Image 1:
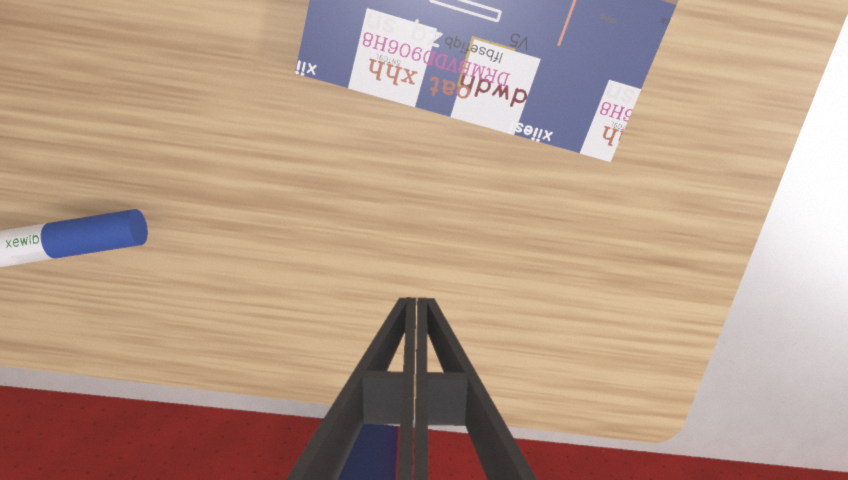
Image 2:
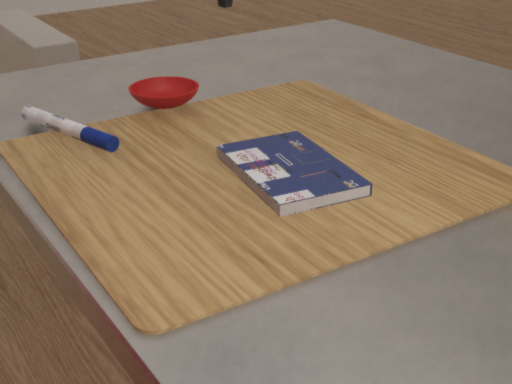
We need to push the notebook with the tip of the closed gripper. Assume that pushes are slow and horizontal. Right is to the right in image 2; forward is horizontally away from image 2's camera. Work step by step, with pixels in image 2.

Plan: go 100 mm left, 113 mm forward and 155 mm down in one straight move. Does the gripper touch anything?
Path of the gripper's tip: (225, 6) to (136, 137)
Height above the table: 150 mm to -5 mm
After 211 mm, a finger hits the table at (136, 136).
Answer: Yes.
